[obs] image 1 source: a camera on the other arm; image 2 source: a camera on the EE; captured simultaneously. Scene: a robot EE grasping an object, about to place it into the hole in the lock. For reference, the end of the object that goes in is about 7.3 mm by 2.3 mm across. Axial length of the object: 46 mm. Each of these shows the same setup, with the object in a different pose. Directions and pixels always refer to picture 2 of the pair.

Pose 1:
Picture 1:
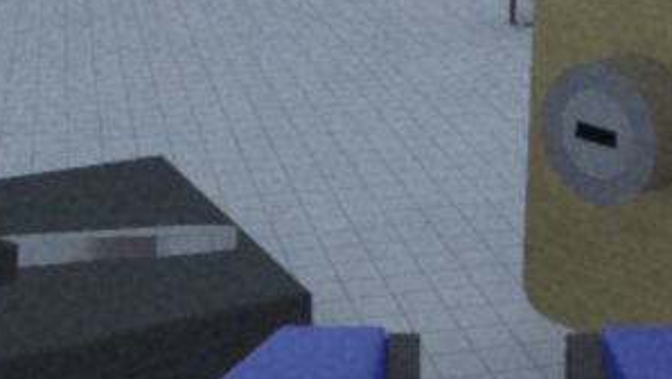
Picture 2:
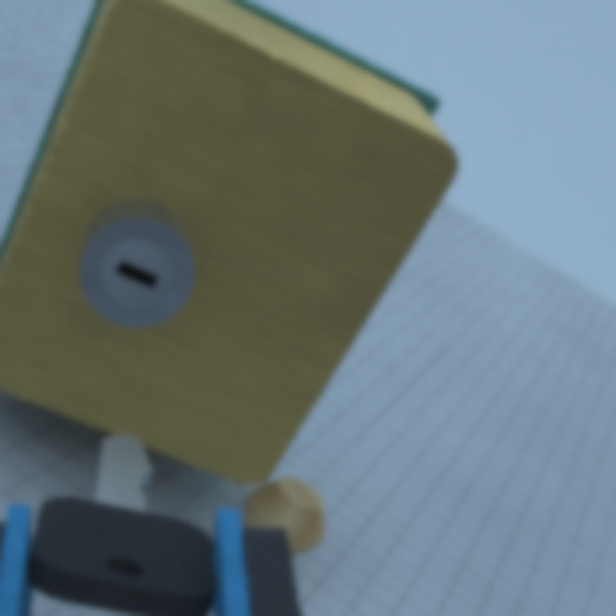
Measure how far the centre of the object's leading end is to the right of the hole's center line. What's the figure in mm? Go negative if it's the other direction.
-1

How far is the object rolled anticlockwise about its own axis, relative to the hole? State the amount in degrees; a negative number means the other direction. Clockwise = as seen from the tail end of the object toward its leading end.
12

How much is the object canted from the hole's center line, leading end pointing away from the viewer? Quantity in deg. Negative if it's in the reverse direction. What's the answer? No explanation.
12

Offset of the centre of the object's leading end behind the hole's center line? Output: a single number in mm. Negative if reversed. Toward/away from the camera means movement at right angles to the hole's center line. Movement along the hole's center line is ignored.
-2

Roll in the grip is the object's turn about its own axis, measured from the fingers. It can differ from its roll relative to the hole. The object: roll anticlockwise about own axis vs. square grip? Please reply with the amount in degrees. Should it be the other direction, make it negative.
-11

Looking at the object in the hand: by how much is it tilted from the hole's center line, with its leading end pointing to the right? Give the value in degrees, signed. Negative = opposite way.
1
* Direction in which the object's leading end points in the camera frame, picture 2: [0.01, -0.42, 0.91]

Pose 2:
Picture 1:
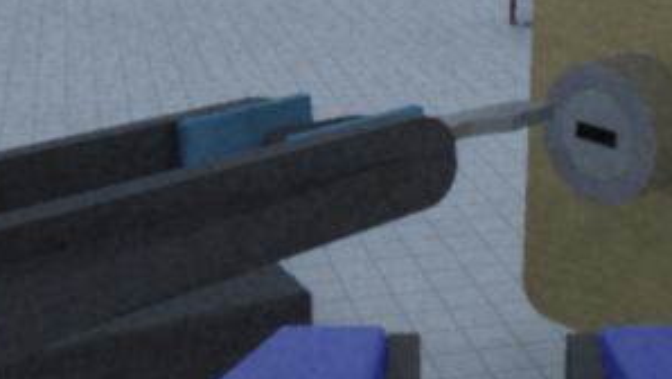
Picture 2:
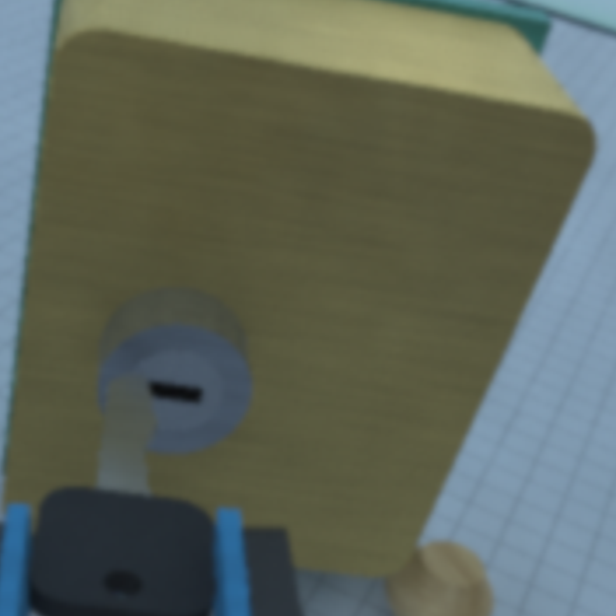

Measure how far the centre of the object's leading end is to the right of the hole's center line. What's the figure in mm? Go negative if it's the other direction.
-5

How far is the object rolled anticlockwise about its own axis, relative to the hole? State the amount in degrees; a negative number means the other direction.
2

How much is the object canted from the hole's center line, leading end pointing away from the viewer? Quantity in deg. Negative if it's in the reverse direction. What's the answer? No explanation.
3

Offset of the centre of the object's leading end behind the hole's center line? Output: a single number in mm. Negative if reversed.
-4

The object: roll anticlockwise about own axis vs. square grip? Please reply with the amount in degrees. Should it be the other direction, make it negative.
-6

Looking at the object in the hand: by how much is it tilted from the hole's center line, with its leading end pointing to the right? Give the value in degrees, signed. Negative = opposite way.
2
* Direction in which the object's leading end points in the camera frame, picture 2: [0.03, -0.64, 0.77]

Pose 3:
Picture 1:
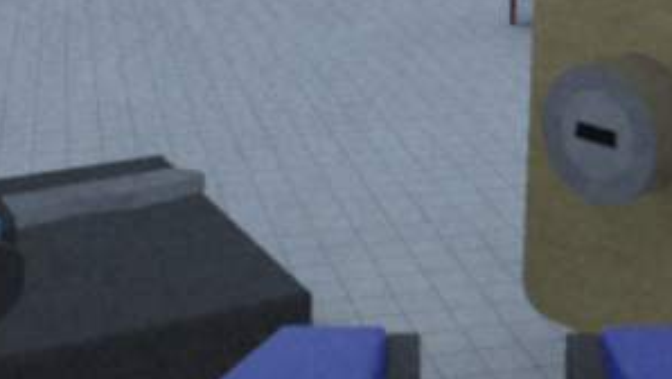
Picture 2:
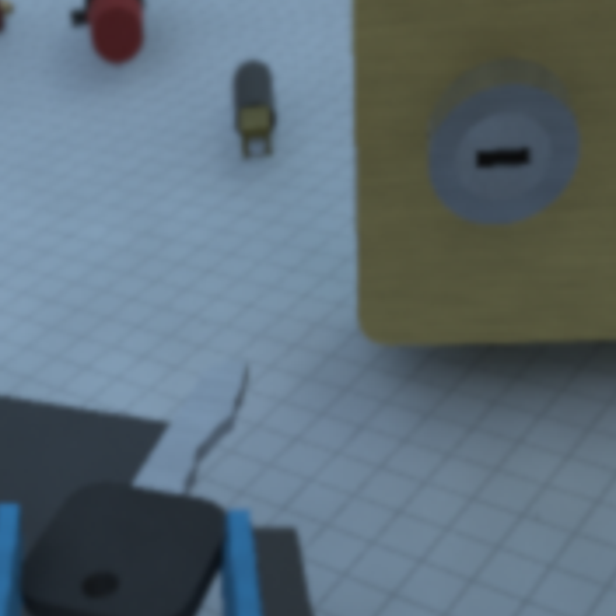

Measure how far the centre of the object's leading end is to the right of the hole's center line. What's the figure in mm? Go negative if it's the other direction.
-34

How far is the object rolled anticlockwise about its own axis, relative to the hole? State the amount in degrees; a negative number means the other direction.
-1

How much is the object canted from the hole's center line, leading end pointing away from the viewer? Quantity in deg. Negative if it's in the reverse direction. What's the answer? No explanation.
-1

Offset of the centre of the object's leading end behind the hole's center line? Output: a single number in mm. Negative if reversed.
7

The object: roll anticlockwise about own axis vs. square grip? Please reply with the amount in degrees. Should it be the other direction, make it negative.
10

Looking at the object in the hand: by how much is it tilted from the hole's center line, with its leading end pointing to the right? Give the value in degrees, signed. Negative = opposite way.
13
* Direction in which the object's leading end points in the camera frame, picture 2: [0.39, -0.66, 0.64]

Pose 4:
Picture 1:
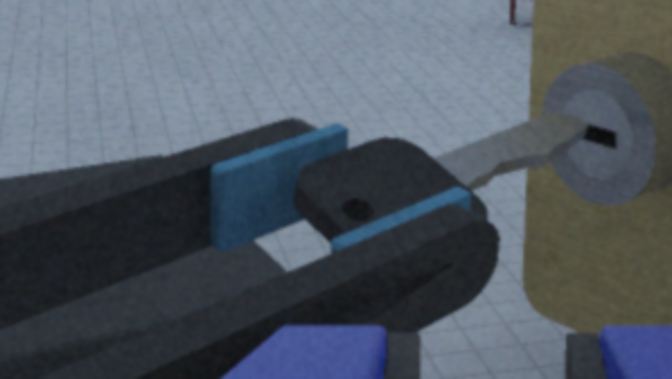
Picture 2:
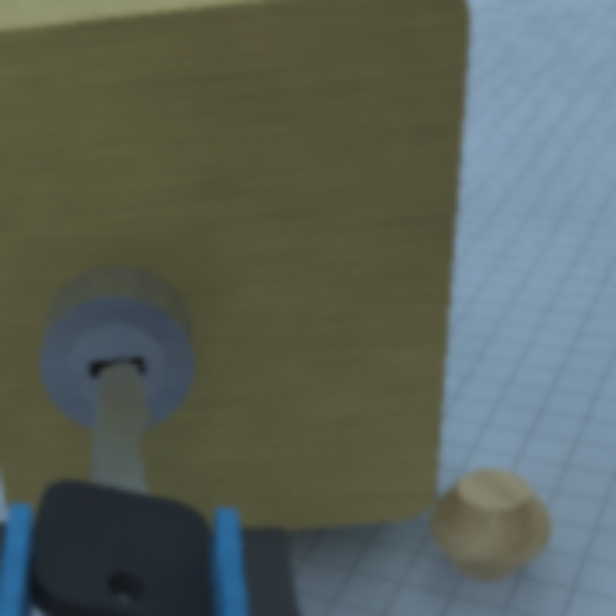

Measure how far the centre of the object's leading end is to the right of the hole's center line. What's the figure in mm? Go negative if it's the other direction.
1

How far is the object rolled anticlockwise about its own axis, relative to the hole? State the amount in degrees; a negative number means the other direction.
-21

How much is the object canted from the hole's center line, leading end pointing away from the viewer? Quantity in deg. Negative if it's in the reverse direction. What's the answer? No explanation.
-4

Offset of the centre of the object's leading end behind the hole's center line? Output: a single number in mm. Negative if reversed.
-3

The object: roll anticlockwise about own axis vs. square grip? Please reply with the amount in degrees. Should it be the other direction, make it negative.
-14

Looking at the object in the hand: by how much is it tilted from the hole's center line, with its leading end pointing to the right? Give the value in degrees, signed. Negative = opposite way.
-1
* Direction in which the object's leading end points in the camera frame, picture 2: [0.00, -0.67, 0.74]
